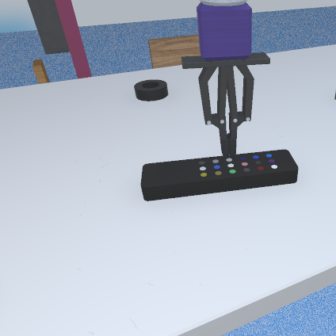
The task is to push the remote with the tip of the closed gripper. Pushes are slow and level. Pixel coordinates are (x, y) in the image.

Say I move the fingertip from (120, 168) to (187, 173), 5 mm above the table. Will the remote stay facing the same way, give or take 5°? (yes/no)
no
